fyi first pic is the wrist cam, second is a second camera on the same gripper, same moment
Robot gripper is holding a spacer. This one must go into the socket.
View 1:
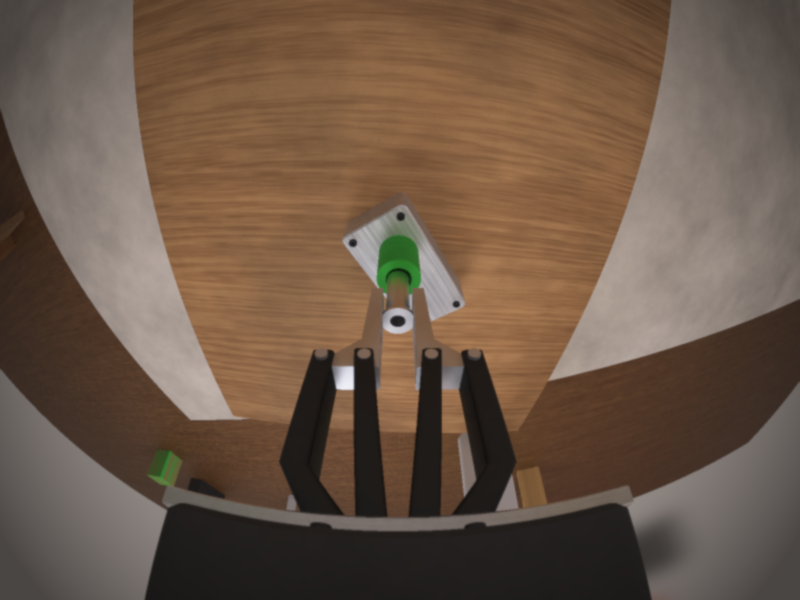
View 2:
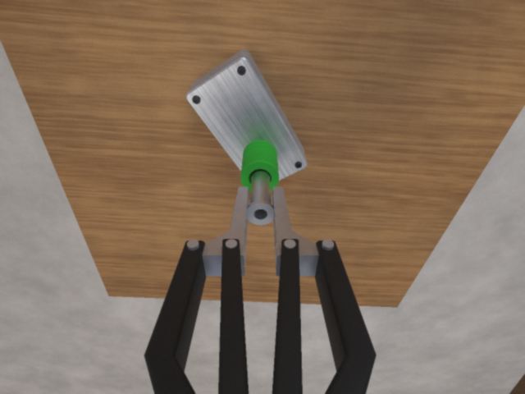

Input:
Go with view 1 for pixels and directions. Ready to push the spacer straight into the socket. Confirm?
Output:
Yes. It's lined up and straight, so push it straight in.
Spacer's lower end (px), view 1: (397, 279)
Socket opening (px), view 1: (398, 279)
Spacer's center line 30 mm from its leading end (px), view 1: (397, 319)
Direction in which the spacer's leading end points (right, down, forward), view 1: [0.00, -0.61, 0.79]
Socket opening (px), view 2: (259, 178)
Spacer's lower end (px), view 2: (260, 178)
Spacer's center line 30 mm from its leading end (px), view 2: (260, 212)
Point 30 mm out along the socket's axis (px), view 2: (259, 212)
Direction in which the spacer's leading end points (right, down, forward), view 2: [0.00, -0.61, 0.79]
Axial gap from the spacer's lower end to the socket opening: 0.2 mm
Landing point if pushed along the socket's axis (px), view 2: (260, 178)
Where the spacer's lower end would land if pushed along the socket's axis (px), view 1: (397, 279)
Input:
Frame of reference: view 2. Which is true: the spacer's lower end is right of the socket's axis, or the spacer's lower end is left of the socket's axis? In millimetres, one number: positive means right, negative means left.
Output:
+0.4
